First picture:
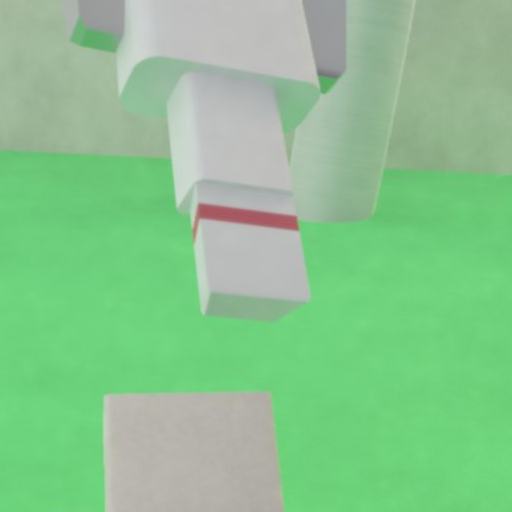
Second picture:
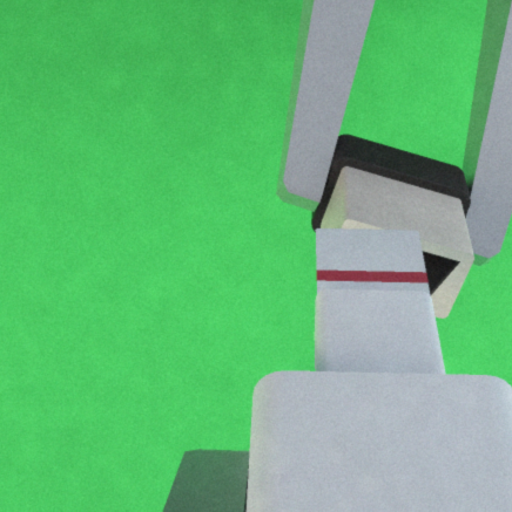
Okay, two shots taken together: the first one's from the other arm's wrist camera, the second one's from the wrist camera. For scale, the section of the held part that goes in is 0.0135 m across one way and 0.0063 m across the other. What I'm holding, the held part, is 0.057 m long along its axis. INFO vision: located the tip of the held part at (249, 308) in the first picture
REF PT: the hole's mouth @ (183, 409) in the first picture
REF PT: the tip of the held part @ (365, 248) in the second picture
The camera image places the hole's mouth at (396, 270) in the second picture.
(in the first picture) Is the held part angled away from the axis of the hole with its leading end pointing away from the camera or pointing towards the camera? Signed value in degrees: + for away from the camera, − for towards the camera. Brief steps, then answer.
Leading end at (249, 308)
30 mm back along its center line: (222, 113)
If it were straight, that would be at (228, 110)
The difference has a component of 1.8 px away from the camera
At about 4.52 px/mm, that's 1.8 / 4.52 = 0.4 mm
Its rear end leans asin(0.4 / 30) = 1° that way, so its leading end points towards the camera
=> -1

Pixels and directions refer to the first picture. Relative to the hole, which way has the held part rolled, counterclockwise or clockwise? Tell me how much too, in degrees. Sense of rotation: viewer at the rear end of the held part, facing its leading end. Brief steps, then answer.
Across its leading end, its midline runs from (202, 303) to (295, 312)
Matched to the hole, that would run from (198, 310) to (300, 306)
So it's rolled about 16° counterclockwise
=> 16° counterclockwise

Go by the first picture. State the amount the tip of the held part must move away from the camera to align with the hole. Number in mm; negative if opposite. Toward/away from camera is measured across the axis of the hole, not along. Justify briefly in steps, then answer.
The first picture: leading end at (249, 308), hole at (183, 409)
The second picture: leading end at (365, 248), hole at (396, 270)
Let g be the gap along the axis, d the offset away from the first picture's camera, and s the offset to the right in the first picture
s ≈ 9.0 mm
In the first picture it looks 11.7 mm out along the axis: 0.94 g - 0.33 d + 0.01 s = 11.7
In the second picture it looks -3.3 mm out along the axis: 0.55 g + 0.69 d - 0.47 s = -3.3
Solving: g = 10.0 mm, d = -6.6 mm
=> 6.6

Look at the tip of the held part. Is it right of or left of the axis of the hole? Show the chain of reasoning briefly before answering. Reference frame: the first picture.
Leading end at (249, 308), hole at (183, 409)
Gap along the axis ≈ 10.0 mm
Pushed straight in, it lands at (257, 385)
Its miss has a component of 75.8 px right
Scale that way ≈ 8.39 px/mm
Offset = 75.8 / 8.39 = 9.0 mm
=> right

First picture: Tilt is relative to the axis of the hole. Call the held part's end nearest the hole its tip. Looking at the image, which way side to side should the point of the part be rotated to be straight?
Left

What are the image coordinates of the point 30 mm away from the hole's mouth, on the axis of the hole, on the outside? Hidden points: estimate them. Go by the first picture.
(170, 204)

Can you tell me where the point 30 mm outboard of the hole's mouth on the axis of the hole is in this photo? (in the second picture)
(412, 405)

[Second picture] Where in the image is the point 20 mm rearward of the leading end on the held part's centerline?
(374, 341)

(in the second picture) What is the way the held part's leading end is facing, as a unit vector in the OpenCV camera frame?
[0.02, -0.49, 0.87]

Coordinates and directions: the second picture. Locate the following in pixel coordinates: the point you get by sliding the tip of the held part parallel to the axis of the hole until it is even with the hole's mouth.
(362, 210)

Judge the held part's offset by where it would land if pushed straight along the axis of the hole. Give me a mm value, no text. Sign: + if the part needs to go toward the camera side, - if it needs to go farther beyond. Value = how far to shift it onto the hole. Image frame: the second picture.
-10.4

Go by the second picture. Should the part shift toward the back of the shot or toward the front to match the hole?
Toward the back
